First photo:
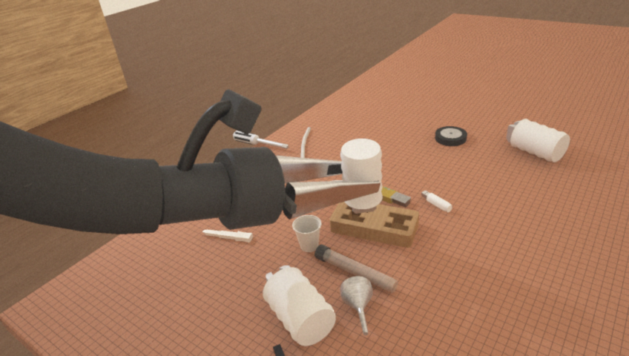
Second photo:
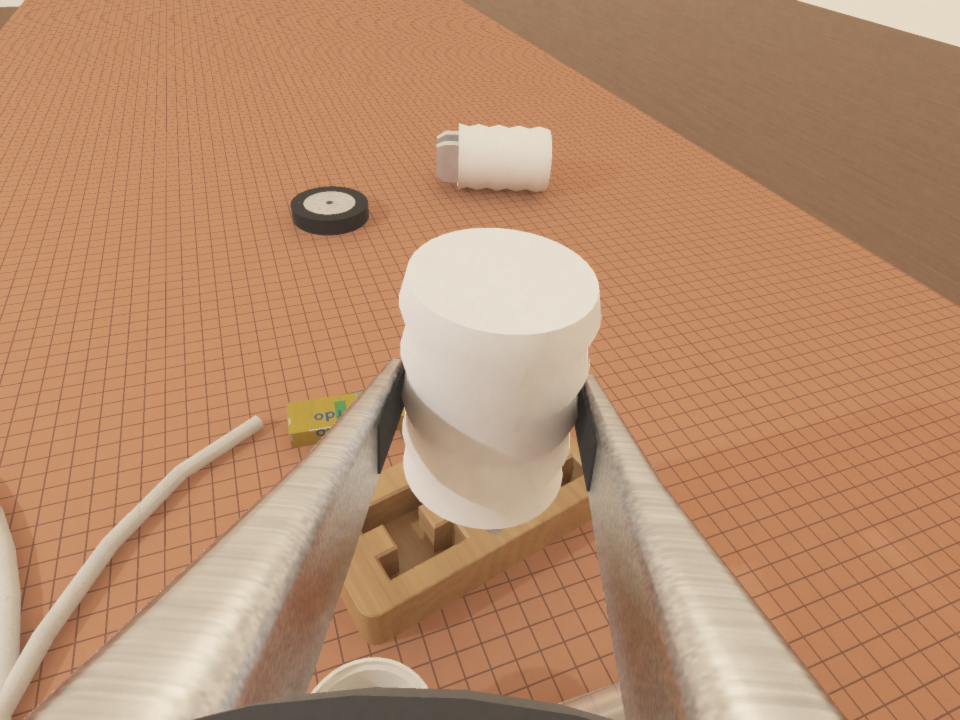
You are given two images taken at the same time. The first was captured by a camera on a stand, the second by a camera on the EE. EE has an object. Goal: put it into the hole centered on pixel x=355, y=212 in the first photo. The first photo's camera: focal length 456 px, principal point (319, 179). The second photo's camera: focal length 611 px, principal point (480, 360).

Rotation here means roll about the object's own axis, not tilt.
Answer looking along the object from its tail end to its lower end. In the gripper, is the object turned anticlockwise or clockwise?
clockwise
